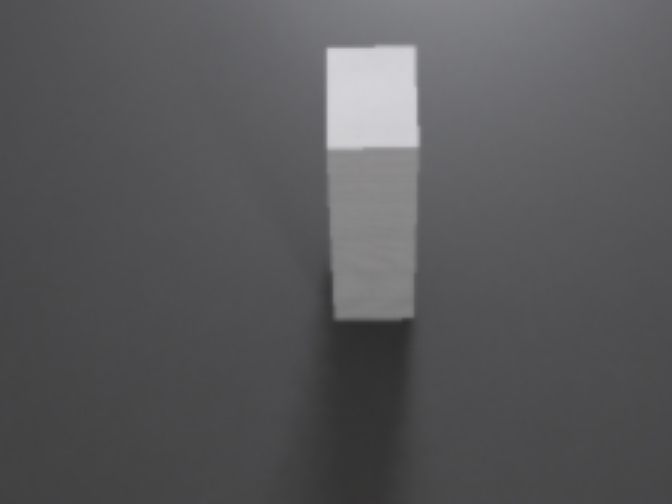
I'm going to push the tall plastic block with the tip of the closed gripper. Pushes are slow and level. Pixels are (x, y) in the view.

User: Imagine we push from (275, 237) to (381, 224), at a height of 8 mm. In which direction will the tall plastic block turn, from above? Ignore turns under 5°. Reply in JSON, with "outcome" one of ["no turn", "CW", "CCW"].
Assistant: {"outcome": "CW"}

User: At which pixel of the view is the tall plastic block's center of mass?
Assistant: (372, 190)
